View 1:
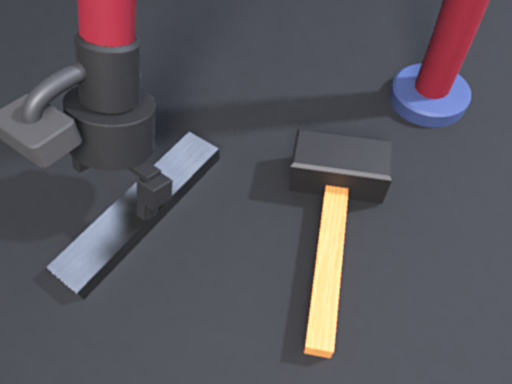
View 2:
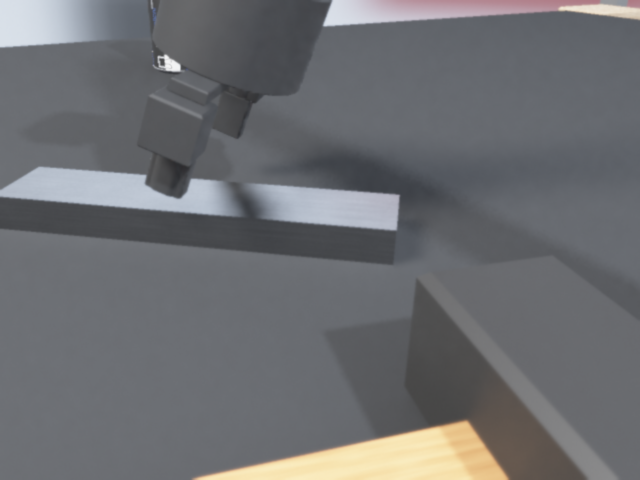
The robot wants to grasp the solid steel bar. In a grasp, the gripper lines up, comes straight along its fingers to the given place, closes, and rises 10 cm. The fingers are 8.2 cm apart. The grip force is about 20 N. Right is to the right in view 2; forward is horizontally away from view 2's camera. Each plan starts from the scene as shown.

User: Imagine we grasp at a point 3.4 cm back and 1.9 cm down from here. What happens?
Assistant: It's held firmly, and lifts cleanly.

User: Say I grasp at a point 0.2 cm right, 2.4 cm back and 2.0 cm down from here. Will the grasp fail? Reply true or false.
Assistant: false

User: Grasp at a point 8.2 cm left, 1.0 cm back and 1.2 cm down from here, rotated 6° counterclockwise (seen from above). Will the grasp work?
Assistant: No

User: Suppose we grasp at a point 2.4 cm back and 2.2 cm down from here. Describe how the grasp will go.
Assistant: It's held firmly, and lifts cleanly.

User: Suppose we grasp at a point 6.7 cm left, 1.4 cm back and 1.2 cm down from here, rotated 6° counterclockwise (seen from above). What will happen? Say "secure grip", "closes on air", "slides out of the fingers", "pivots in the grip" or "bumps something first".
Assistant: slides out of the fingers

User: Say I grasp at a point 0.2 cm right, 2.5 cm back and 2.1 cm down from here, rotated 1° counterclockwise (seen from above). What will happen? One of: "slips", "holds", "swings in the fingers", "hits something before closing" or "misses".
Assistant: holds

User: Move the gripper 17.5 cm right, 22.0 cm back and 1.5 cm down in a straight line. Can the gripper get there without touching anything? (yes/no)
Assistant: no

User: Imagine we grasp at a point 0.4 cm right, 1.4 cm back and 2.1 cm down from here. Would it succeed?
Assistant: Yes

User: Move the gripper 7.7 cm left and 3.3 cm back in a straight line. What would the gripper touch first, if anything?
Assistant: Nothing

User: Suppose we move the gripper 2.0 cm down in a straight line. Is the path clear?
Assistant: No.
